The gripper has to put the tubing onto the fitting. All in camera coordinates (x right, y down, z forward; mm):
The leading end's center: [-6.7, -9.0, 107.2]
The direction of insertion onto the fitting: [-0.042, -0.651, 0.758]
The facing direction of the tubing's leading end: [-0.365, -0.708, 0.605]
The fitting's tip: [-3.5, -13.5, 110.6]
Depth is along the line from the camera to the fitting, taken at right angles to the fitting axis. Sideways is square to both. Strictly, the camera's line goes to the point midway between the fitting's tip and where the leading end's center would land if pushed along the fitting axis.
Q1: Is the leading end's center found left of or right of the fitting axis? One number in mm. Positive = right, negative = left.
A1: -3
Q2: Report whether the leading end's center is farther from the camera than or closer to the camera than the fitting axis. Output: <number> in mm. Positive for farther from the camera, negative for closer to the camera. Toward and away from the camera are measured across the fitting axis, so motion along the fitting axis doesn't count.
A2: 1
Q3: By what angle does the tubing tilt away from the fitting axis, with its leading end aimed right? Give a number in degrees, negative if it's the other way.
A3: -19
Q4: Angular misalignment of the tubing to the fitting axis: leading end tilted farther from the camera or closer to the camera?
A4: closer
